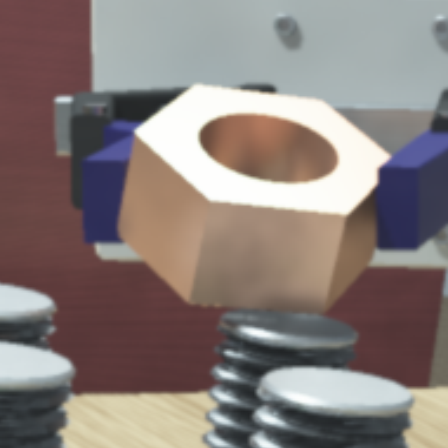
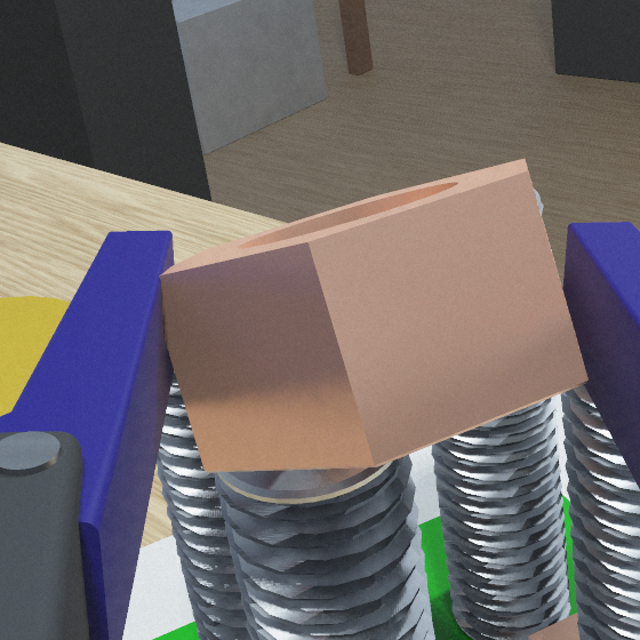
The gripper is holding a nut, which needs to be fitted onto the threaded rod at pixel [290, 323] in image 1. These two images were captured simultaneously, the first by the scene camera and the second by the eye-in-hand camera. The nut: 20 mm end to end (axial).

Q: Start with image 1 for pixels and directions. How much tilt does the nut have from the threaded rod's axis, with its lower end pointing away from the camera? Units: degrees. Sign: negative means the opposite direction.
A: 22
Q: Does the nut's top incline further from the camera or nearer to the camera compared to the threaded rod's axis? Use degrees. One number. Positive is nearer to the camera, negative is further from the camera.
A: 22
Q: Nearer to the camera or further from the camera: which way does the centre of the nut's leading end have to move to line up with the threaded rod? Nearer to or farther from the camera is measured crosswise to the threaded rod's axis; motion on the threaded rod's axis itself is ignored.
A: nearer
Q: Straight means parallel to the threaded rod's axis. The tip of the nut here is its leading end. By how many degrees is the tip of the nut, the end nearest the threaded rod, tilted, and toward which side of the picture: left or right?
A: 4° to the left
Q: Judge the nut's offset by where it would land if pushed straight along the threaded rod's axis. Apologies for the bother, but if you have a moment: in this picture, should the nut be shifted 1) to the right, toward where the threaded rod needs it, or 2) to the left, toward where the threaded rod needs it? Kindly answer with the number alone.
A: 1
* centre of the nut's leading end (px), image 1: [246, 248]
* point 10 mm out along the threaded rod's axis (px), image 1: [298, 265]
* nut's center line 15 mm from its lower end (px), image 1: [263, 174]
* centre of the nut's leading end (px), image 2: [401, 399]
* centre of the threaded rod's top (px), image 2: [306, 431]
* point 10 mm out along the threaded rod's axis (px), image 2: [292, 359]
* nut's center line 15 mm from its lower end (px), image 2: [361, 263]
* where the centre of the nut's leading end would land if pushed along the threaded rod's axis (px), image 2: [411, 472]
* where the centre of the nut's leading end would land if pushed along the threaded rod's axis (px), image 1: [239, 302]
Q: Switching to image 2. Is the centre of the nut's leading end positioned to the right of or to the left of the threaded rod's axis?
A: right
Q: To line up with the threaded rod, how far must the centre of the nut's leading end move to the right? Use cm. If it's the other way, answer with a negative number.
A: -1.1
